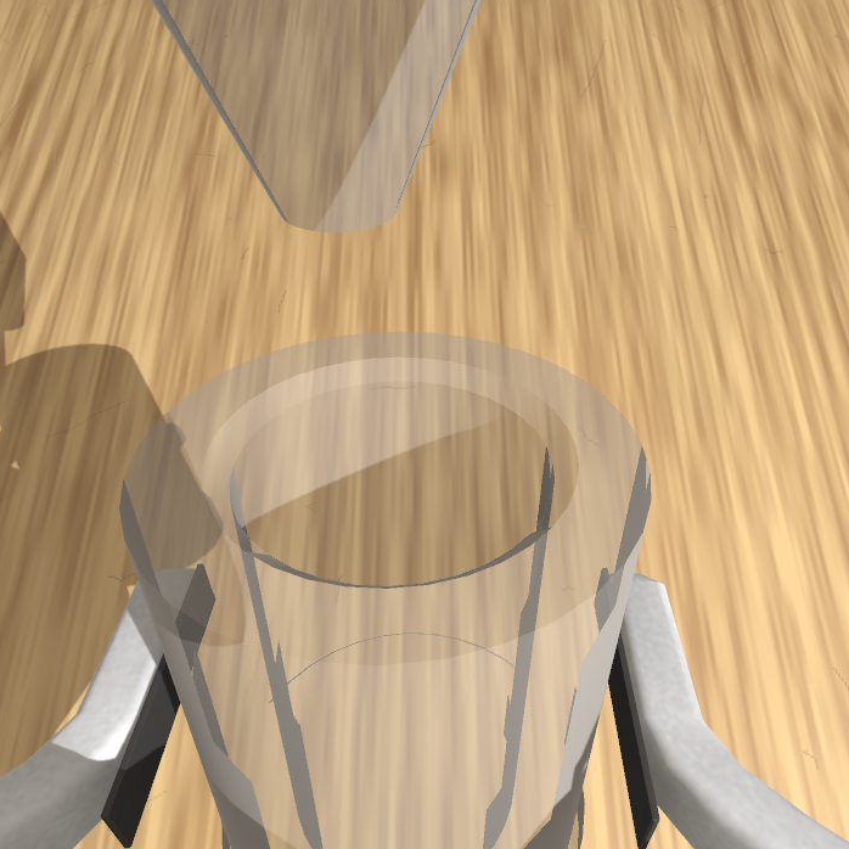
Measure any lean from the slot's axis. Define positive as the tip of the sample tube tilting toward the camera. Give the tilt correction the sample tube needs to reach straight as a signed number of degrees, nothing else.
3
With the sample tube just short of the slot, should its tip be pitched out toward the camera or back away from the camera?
Out toward the camera
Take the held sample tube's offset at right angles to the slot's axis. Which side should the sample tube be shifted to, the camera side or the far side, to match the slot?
The far side, 8 mm.
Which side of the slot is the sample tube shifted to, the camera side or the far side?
The camera side, 8 mm.
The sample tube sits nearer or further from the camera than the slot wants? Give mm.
Nearer, 8 mm.
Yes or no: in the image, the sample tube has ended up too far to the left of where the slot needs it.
Yes
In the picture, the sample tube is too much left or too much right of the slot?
Too much left
